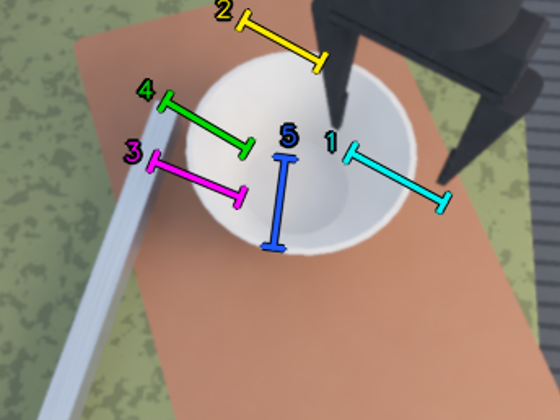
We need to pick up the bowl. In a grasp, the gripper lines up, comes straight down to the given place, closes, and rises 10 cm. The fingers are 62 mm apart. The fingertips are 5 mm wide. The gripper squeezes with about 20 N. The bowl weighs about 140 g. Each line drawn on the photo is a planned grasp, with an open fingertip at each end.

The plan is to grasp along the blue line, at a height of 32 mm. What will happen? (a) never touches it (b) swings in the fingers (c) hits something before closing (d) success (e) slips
c
